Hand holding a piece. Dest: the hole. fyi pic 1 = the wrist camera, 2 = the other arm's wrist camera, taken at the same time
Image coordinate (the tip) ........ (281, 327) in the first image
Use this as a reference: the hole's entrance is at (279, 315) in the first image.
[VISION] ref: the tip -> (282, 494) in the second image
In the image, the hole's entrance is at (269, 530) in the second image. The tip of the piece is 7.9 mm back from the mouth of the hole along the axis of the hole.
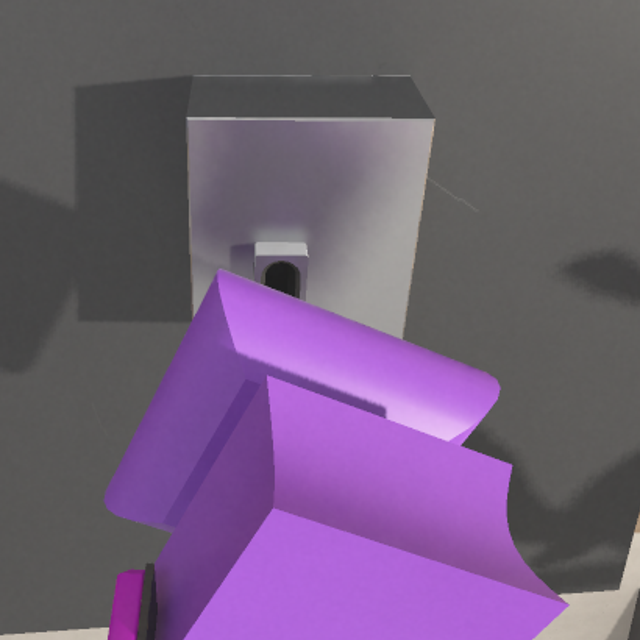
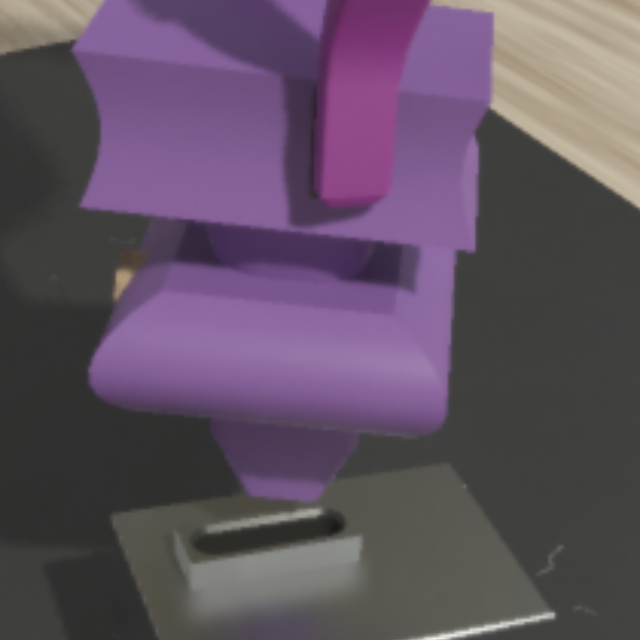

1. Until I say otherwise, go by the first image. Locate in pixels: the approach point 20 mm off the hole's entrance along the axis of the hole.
(283, 367)
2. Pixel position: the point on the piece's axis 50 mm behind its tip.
(294, 492)
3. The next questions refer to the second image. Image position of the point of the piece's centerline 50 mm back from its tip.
(291, 245)
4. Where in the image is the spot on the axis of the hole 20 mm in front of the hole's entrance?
(272, 440)
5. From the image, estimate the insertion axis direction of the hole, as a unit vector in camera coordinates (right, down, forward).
[-0.14, 0.80, 0.58]
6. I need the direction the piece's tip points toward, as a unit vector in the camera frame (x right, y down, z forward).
[-0.15, 0.80, 0.58]
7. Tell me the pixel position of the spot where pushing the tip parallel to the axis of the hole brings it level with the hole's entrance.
(281, 529)
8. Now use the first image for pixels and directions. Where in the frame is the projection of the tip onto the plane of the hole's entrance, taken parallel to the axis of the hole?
(279, 307)
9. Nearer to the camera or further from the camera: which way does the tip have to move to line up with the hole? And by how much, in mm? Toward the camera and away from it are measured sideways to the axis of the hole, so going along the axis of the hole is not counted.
Further, 2.2 mm
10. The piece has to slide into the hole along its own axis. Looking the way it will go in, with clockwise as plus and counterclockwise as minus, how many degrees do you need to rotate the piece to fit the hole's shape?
-24°
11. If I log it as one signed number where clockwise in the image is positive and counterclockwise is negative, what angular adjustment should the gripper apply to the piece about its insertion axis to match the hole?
-24°
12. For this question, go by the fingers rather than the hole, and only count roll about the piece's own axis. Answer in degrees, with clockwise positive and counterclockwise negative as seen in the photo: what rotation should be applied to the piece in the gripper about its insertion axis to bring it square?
-24°
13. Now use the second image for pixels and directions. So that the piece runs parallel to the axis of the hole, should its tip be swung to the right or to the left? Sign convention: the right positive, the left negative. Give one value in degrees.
0
